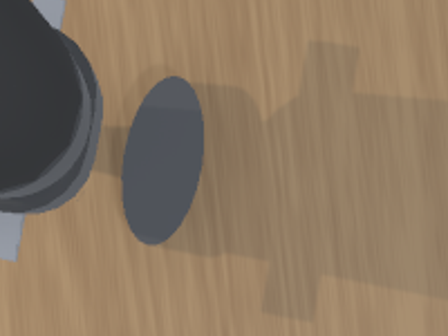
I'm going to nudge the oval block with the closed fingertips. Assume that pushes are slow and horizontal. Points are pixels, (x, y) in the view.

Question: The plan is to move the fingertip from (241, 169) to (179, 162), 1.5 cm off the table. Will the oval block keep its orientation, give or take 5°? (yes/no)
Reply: yes
